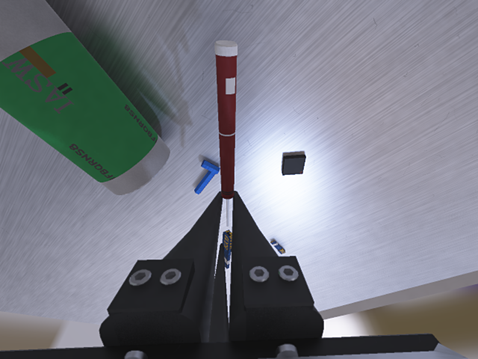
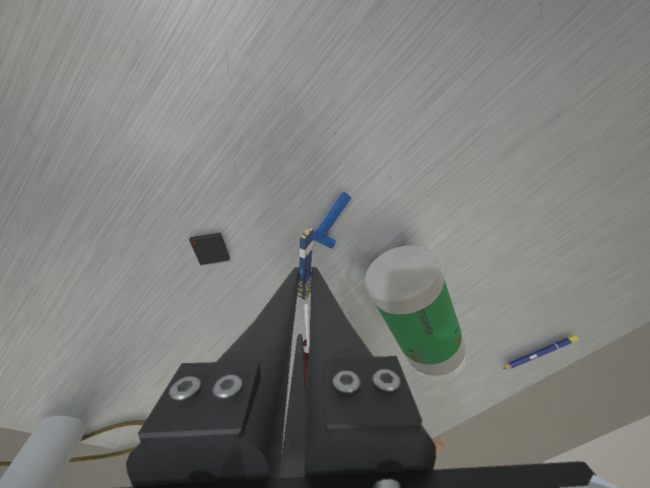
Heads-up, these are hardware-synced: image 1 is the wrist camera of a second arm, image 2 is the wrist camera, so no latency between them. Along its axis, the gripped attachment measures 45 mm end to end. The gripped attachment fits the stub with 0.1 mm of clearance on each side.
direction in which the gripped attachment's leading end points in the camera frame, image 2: [-0.09, 0.73, 0.68]
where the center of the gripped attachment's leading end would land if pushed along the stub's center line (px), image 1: (228, 225)
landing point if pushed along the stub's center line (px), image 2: (305, 308)
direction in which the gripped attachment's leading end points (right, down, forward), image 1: [0.10, -0.83, -0.55]

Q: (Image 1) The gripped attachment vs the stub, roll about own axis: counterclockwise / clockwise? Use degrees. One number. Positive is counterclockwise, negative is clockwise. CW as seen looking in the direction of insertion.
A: -27

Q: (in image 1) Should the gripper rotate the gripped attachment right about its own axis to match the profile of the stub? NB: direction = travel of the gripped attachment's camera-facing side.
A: no
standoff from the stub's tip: 12.8 mm
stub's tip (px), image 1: (227, 224)

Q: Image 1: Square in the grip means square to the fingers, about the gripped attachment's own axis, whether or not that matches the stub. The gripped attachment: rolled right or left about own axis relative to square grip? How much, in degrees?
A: right, 27 deg
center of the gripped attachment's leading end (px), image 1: (228, 234)
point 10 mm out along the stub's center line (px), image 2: (305, 294)
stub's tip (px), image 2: (306, 306)
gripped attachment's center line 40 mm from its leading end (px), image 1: (226, 262)
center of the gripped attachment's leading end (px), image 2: (304, 292)

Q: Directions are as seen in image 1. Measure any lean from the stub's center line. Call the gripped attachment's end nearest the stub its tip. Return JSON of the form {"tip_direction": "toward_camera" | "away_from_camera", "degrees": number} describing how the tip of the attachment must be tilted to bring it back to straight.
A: {"tip_direction": "toward_camera", "degrees": 10}

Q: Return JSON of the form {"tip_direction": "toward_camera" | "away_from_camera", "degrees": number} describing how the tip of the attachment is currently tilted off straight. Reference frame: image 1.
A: {"tip_direction": "away_from_camera", "degrees": 10}

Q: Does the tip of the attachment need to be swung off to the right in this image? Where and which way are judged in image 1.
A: No.
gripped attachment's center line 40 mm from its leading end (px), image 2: (306, 240)
